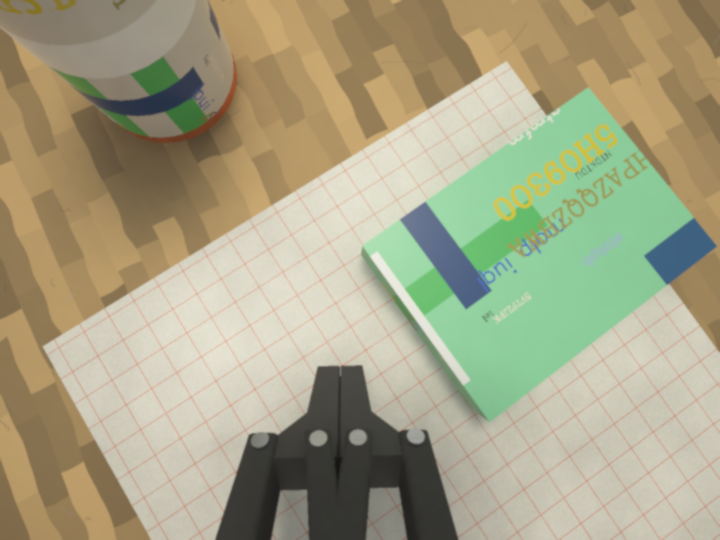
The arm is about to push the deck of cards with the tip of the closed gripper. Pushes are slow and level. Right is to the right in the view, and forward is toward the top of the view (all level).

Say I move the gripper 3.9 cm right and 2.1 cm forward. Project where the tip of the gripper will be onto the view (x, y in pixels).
(454, 317)

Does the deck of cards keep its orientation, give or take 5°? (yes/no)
yes
